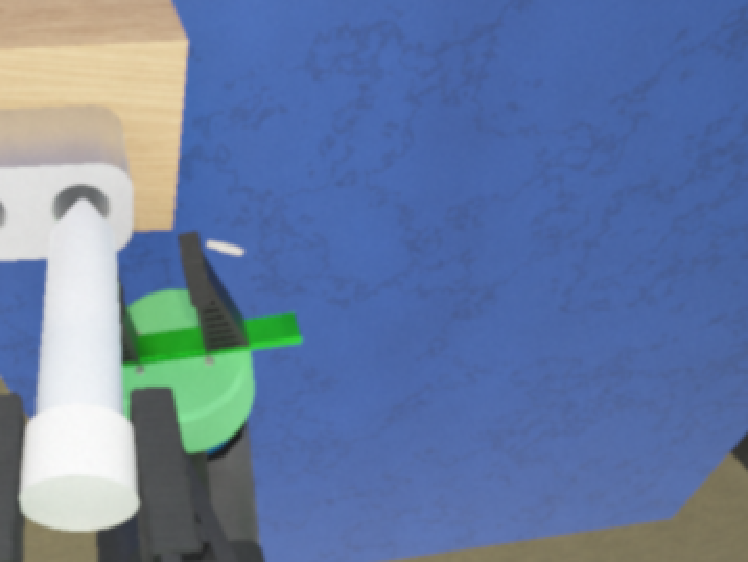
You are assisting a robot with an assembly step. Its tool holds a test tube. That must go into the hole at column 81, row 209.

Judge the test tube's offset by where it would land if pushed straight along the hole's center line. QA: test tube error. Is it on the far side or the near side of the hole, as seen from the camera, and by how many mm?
Near side, 19 mm
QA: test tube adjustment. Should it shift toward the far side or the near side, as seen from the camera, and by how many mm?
Far side, 19 mm
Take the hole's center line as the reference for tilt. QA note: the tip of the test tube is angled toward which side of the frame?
Right
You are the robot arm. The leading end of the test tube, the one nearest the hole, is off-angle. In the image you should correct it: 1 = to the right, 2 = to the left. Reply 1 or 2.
2
